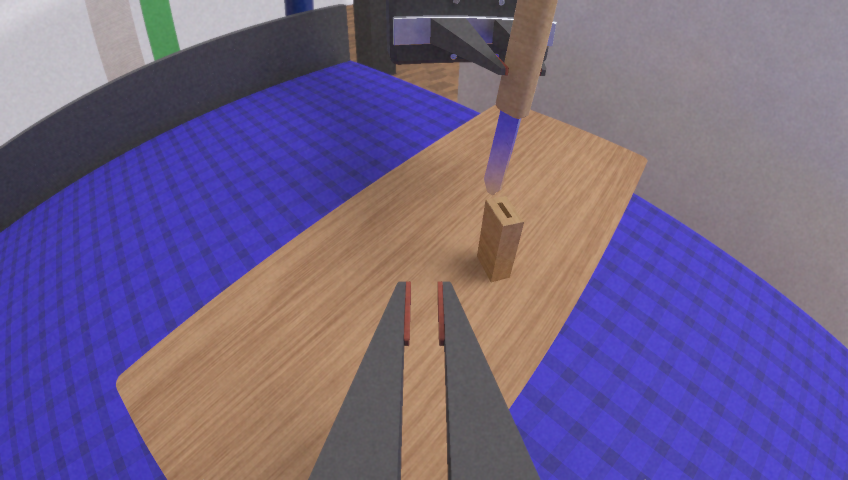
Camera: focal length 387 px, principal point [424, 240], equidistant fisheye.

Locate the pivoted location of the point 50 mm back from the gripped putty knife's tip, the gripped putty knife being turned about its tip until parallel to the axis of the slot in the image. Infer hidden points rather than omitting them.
[499, 127]
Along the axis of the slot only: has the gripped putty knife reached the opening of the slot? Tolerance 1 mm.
no
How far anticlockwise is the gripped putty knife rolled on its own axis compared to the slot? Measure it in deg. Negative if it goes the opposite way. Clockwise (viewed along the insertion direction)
22
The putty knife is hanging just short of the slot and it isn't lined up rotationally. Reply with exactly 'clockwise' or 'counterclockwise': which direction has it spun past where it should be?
counterclockwise
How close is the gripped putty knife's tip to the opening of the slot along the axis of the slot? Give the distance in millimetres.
10.4 mm
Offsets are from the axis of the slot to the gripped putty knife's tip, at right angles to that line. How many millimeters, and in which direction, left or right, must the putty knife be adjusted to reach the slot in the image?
11.6 mm, right
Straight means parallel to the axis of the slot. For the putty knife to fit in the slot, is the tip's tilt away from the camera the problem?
No
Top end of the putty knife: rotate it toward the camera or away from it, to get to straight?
Toward
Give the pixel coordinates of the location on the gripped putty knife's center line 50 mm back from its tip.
[507, 127]
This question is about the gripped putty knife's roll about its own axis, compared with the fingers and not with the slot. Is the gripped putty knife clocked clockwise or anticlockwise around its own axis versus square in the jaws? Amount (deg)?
anticlockwise, 29°
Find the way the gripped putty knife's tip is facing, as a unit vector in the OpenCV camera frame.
[-0.11, 0.72, 0.68]
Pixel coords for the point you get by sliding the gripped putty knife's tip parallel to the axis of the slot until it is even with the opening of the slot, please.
[488, 205]
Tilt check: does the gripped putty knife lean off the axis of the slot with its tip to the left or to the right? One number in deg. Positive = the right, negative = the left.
-5
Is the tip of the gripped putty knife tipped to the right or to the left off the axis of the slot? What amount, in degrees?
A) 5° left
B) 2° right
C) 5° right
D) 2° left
A
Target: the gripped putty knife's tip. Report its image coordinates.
[490, 193]
